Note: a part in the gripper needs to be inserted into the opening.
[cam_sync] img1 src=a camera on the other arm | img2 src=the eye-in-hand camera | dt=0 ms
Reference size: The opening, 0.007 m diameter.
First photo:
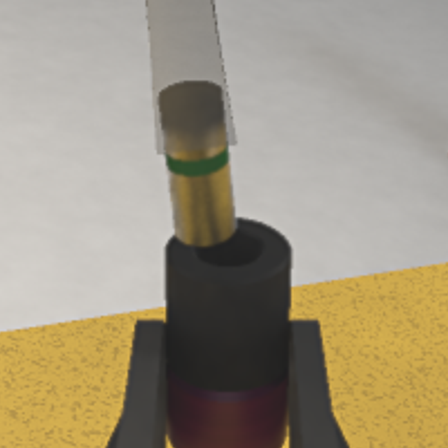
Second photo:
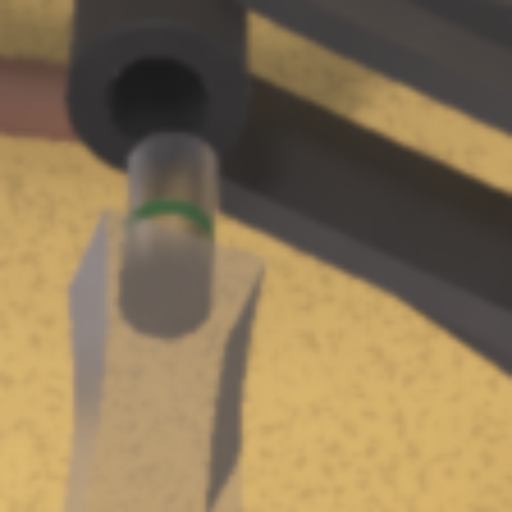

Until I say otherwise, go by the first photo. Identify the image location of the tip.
(205, 230)
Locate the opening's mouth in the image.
(228, 247)
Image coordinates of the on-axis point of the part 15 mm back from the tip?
(190, 94)
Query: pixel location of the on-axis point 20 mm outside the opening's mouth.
(229, 66)
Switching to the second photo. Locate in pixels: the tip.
(173, 165)
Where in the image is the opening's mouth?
(157, 103)
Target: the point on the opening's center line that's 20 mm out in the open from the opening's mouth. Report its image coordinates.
(153, 259)
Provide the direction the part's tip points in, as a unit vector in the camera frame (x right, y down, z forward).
[0.03, -0.59, 0.81]
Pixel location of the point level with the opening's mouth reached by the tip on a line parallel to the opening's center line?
(174, 141)
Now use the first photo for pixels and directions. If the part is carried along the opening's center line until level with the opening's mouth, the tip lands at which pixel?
(205, 259)
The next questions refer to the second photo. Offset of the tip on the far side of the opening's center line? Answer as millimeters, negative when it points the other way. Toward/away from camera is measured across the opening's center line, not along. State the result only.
3.0
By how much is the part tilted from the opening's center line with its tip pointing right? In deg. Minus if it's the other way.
2
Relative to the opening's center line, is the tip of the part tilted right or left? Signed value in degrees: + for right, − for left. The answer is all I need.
2
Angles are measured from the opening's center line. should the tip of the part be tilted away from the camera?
yes
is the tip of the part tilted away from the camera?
no
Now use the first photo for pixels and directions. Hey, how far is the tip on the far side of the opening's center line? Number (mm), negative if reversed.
-2.3
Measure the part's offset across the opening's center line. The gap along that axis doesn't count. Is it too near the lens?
Yes
